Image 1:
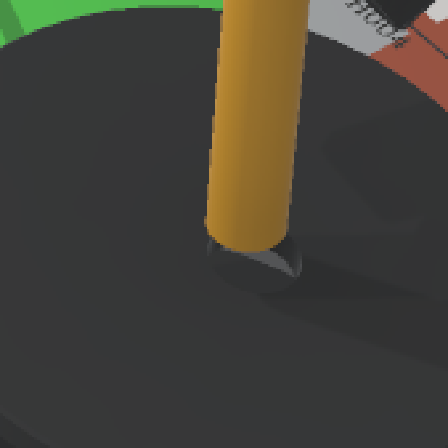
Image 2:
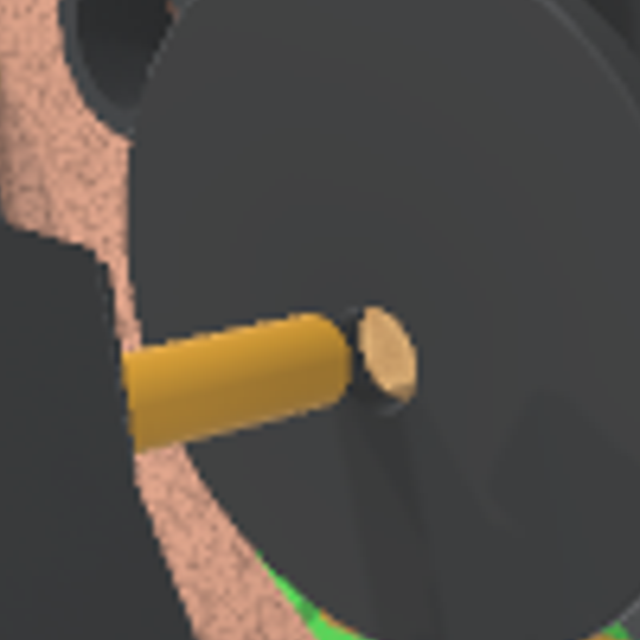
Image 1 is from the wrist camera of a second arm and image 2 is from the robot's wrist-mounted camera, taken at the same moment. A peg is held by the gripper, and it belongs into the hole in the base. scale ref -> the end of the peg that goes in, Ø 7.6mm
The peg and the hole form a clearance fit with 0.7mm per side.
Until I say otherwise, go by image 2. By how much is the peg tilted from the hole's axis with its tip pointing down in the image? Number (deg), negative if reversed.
+5
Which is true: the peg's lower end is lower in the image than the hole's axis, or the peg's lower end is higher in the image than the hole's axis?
higher
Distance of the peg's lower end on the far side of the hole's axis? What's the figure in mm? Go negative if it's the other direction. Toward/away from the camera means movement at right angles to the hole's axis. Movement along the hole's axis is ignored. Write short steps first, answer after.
Image 2: tip at [318, 359], hole at [373, 359]
Image 1: tip at [245, 230], hole at [254, 256]
Let g be the gap along the axis, d the offset away from image 2's camera, and s the offset downward in image 2
s ≈ -1.6 mm
In image 2 it looks 4.1 mm out along the axis: 0.72 g + 0.69 d = 4.1
In image 1 it looks 2.1 mm out along the axis: 0.67 g - 0.73 d + 0.13 s = 2.1
Solving: g = 4.6 mm, d = 1.1 mm
Answer: +1.1
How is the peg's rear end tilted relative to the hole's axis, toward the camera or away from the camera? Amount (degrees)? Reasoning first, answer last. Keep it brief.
If it were straight, the peg would be seen about 48° from end-on
It's seen about 41° from end-on
Its rear end leans 48 - 41 = 7° toward the camera, so its tip points away from the camera
Answer: toward, 7°
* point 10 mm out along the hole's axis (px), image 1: [272, 185]
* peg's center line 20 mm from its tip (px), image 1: [260, 61]
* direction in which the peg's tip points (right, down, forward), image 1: [0.00, 0.82, 0.57]
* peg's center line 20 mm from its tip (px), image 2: [145, 400]
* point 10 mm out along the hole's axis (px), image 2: [287, 393]
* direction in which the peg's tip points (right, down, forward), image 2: [0.74, -0.18, 0.64]
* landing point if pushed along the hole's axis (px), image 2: [358, 344]
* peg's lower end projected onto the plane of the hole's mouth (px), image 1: [238, 262]
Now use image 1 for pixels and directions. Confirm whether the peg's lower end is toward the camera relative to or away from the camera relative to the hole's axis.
toward
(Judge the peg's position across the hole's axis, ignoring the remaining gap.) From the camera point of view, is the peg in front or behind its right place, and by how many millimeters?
In front, 1.3 mm
